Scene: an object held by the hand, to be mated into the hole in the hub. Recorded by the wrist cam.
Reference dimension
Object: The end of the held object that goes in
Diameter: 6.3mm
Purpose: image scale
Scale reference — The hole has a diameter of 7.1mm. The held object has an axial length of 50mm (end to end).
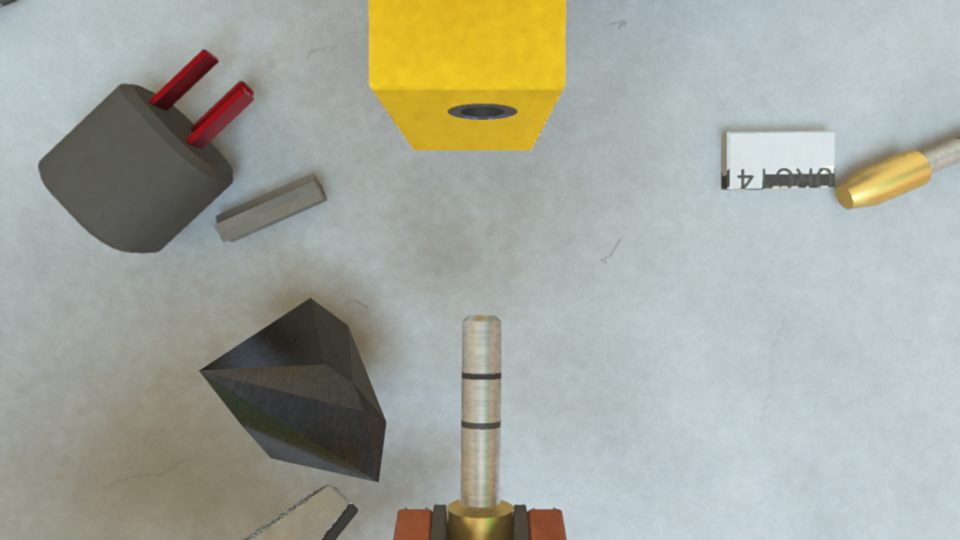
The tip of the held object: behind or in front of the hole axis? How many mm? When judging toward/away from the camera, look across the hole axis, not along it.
behind, 0.9 mm

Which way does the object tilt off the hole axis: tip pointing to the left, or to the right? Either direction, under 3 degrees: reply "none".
none

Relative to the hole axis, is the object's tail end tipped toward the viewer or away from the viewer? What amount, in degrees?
toward, 7.0 degrees
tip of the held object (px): (482, 315)
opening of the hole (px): (482, 111)
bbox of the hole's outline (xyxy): [460, 106, 504, 116]
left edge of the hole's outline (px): (460, 111)
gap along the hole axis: 32.2 mm
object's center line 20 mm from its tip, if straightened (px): (482, 437)
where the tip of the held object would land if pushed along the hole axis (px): (482, 113)
